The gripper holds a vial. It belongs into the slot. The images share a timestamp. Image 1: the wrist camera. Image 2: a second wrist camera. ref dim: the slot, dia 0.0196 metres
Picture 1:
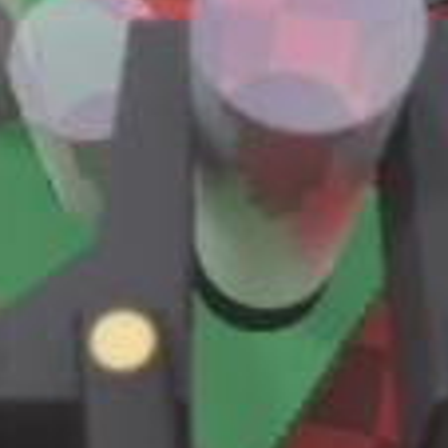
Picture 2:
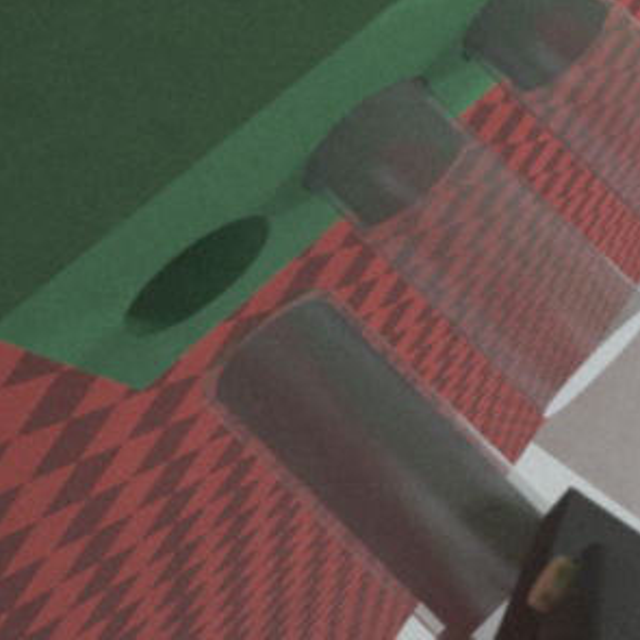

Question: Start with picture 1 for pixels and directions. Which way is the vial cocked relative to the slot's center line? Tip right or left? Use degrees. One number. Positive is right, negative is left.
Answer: 0

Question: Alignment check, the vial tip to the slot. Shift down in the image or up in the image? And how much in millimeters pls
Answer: 1 mm down

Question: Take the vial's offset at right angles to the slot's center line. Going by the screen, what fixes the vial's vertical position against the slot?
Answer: Bring it lower
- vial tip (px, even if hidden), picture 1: (267, 239)
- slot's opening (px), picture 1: (260, 262)
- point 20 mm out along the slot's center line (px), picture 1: (266, 228)
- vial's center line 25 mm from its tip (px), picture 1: (276, 188)
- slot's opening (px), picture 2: (199, 276)
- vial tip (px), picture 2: (264, 340)
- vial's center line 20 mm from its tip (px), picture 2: (382, 457)
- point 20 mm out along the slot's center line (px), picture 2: (316, 393)
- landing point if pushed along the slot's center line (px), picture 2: (202, 277)
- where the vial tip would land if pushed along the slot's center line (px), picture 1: (263, 256)
